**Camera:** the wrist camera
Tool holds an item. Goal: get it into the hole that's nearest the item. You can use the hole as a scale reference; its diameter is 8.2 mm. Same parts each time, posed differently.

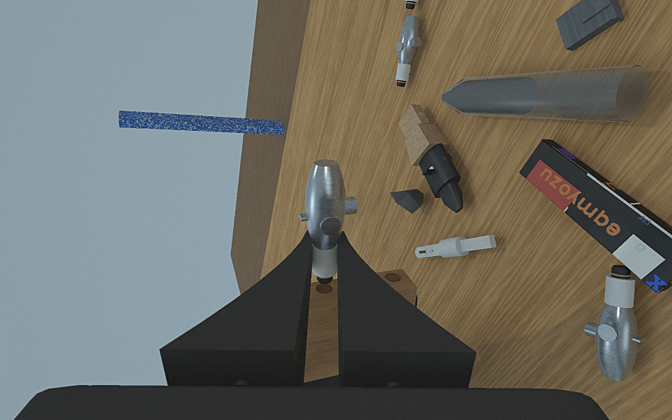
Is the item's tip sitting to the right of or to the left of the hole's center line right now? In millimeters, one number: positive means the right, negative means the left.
0
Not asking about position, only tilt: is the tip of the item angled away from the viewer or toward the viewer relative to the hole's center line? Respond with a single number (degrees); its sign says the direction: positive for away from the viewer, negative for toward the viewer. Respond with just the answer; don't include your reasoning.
0

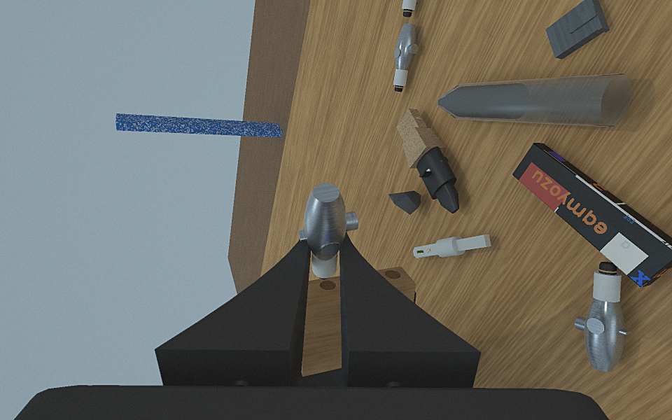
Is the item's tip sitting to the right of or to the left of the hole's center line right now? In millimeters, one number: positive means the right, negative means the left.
-2
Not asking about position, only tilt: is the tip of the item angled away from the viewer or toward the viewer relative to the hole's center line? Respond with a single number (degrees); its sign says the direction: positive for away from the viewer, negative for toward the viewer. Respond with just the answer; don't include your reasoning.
+25

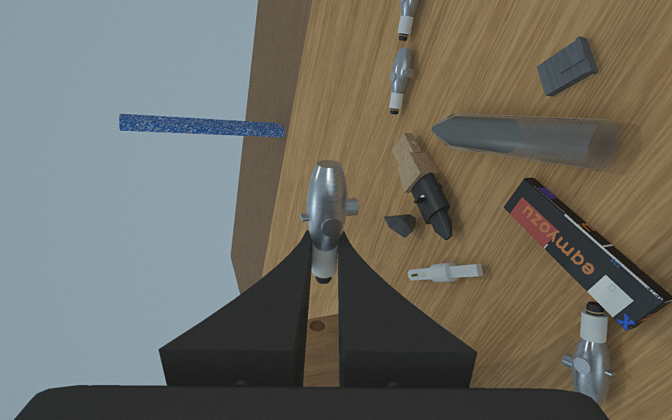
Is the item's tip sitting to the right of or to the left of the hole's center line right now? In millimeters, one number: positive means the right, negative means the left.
+3
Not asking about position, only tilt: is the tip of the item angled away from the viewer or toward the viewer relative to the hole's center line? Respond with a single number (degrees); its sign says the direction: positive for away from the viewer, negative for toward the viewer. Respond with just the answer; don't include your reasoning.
+1

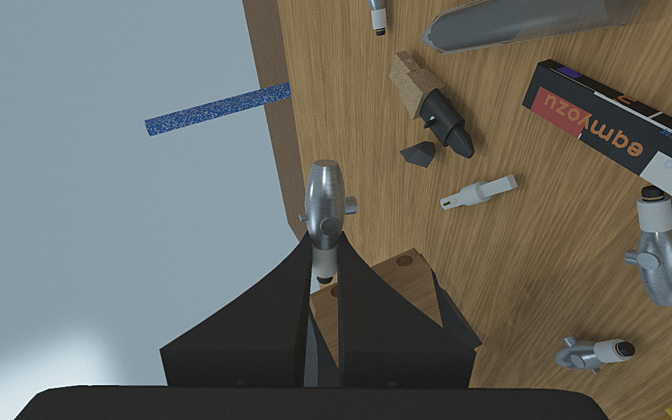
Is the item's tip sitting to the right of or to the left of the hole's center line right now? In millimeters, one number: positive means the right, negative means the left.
-4
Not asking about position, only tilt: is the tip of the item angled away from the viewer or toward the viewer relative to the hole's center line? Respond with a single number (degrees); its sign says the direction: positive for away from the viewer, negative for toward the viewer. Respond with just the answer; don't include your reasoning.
-4

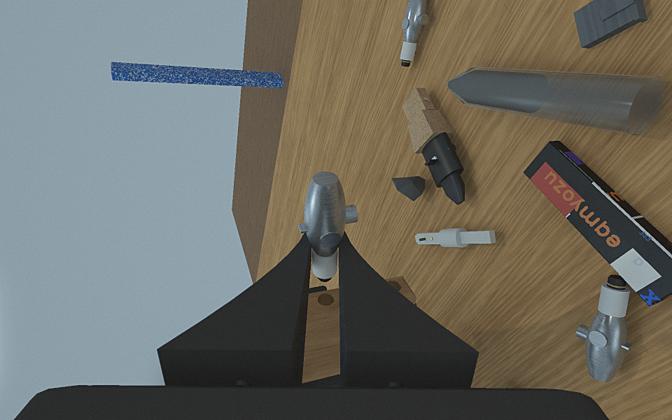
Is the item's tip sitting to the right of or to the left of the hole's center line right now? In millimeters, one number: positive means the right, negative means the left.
-1
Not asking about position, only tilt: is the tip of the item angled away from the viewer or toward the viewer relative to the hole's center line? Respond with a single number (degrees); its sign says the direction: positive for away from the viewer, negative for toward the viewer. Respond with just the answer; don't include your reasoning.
+8

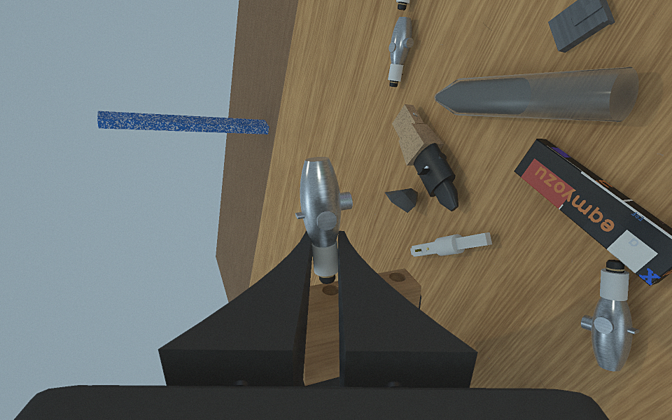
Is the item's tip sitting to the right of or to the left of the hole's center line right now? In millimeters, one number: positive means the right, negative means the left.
-2
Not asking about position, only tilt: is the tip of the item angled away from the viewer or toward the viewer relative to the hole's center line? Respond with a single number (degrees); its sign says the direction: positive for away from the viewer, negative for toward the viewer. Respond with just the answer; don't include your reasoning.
-6

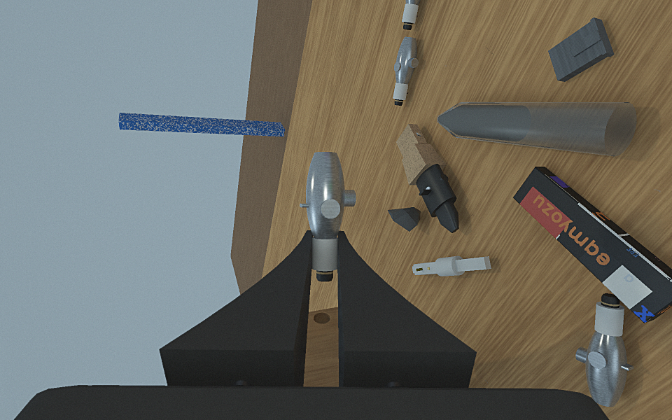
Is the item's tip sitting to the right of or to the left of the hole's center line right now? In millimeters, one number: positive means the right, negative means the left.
+1
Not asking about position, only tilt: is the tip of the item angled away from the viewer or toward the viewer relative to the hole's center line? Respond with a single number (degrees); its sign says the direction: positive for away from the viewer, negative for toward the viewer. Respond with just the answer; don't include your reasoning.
-22

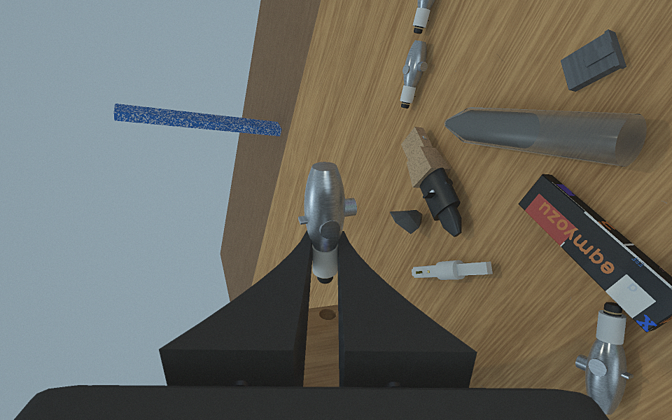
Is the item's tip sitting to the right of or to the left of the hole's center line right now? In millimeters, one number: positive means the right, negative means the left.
-3
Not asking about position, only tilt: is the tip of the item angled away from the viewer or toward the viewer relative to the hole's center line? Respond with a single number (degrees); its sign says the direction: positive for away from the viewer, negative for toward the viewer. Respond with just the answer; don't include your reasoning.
+4
